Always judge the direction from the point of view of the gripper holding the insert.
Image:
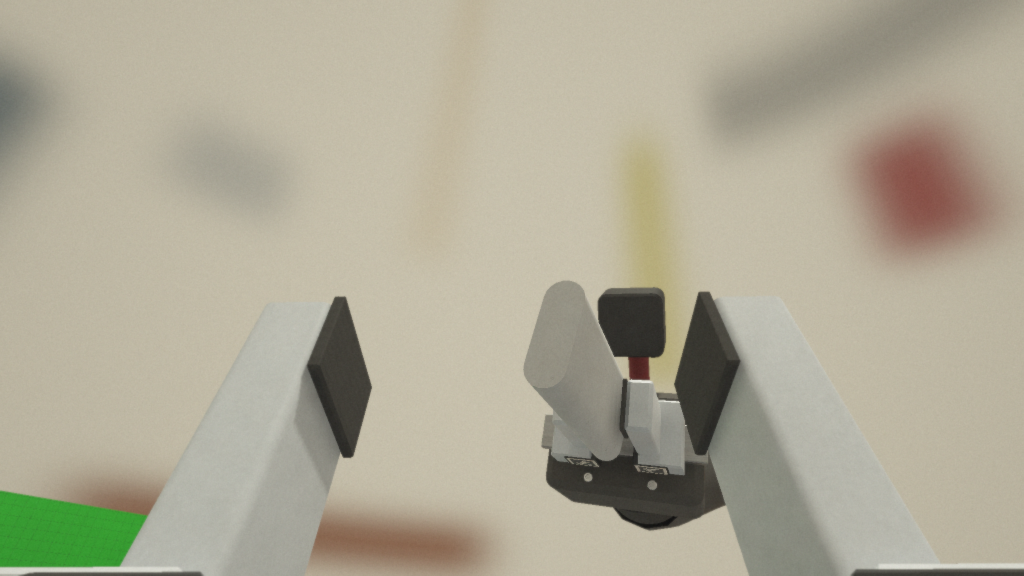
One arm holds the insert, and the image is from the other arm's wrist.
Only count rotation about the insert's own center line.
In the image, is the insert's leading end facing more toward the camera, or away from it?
toward

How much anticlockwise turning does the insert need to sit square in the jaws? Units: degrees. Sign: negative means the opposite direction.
-8
